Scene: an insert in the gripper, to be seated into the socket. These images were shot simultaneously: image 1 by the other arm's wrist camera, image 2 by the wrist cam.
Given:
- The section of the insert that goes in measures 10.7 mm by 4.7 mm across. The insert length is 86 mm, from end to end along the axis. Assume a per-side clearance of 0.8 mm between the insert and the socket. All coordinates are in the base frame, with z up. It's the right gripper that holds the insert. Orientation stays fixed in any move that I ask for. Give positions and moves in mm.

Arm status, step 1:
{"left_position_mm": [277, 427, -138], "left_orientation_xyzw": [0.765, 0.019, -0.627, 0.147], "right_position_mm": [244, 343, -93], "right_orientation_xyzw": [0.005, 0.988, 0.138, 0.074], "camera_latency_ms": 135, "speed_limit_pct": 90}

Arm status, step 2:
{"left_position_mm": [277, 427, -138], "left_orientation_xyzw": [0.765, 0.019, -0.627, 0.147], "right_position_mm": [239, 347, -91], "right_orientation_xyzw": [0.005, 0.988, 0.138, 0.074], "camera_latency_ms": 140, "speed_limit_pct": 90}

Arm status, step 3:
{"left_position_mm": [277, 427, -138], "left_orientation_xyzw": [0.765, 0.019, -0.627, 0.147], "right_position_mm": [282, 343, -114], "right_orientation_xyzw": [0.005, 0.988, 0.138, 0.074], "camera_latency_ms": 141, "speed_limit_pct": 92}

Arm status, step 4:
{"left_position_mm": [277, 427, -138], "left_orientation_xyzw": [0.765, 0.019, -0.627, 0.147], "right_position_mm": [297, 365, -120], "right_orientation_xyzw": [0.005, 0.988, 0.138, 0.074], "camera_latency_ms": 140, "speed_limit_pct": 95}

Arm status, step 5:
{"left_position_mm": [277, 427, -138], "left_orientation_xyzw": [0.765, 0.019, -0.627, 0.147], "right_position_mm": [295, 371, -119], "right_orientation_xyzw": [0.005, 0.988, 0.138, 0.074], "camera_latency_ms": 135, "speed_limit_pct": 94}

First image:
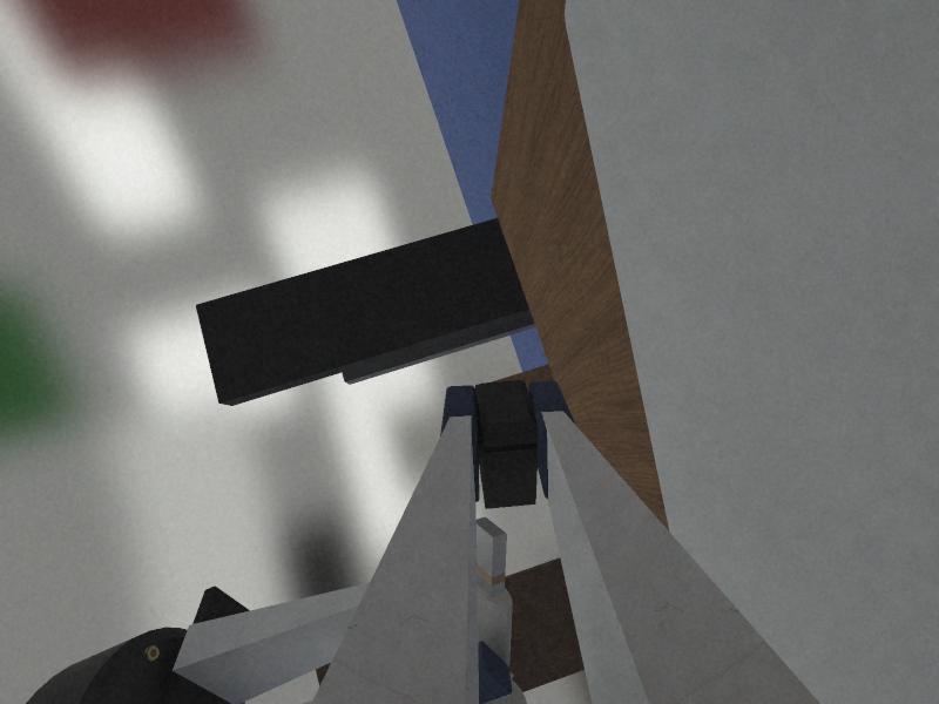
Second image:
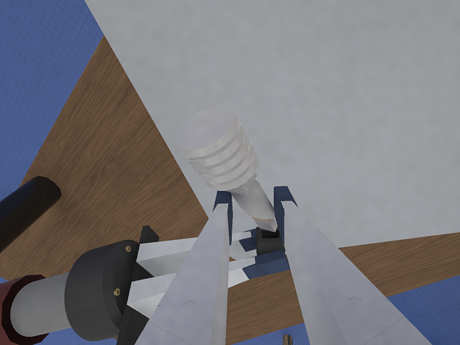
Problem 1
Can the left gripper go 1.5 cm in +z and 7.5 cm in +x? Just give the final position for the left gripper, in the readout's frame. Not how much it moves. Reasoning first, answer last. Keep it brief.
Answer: Now at [277, 427, -138]
Move by [75, 0, 15]
x: 277 + 75 = 352
y: 427 + 0 = 427
z: -138 + 15 = -123
Answer: [352, 427, -123]
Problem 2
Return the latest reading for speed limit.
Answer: 94%
